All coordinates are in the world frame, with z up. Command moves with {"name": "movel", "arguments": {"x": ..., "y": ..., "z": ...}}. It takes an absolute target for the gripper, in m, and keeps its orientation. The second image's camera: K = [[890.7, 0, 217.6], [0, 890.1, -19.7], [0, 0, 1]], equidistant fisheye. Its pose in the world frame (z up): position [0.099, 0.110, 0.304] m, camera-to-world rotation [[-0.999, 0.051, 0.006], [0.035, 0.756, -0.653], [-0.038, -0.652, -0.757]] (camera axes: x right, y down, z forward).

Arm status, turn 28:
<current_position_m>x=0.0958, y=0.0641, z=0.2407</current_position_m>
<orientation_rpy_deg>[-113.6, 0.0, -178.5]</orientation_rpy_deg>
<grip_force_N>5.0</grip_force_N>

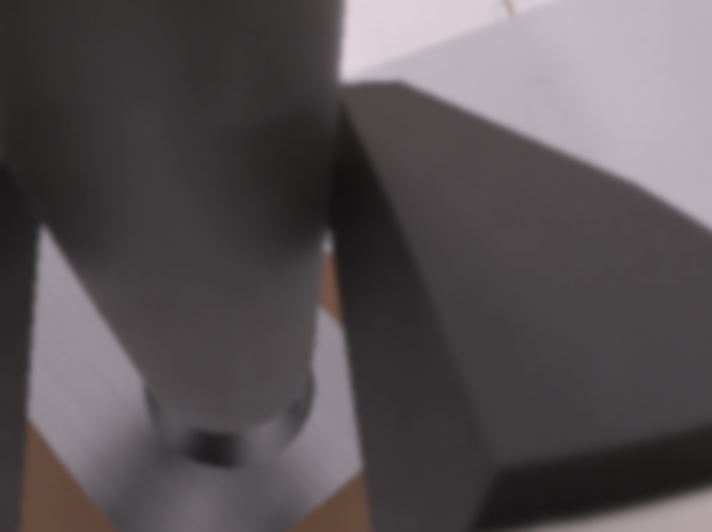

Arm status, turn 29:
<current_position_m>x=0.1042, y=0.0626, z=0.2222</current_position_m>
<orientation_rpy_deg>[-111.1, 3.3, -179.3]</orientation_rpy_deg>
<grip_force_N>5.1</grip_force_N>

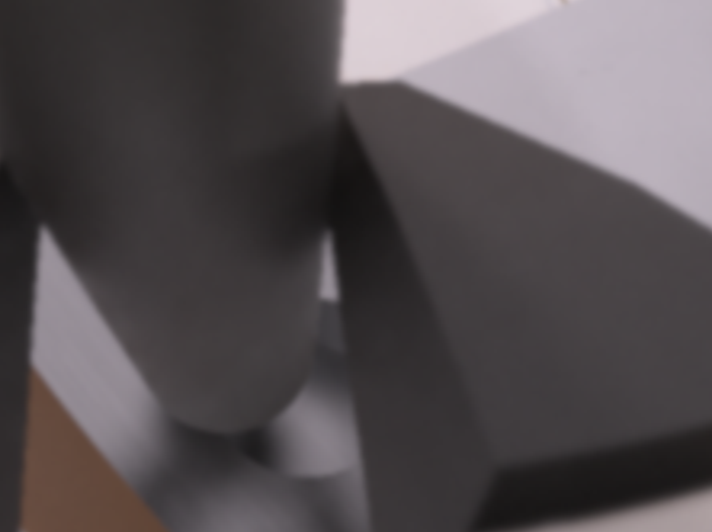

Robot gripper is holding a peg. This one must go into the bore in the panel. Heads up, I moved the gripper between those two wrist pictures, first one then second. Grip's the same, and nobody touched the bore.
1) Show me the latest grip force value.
5.1 N
